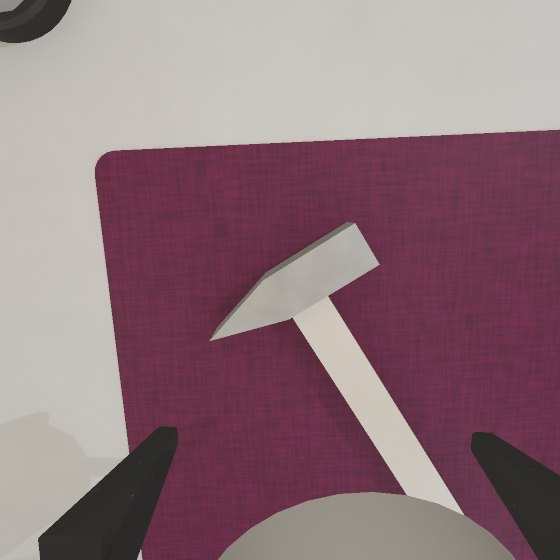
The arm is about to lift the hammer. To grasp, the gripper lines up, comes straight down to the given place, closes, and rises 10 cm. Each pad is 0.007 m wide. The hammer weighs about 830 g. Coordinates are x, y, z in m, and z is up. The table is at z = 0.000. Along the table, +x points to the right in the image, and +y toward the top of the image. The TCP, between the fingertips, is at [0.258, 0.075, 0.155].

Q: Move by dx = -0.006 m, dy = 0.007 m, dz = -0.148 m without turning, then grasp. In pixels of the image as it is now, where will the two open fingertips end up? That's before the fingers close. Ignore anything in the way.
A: [224, 309] and [364, 312]

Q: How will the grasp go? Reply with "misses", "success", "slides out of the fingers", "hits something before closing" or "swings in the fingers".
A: slides out of the fingers

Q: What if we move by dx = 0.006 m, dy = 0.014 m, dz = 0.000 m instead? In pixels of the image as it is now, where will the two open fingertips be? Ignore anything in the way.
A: [194, 399] and [492, 404]

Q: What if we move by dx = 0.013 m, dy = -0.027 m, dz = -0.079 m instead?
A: [241, 398] and [422, 401]

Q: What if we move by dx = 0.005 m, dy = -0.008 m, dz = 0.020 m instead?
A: [176, 499] and [518, 506]
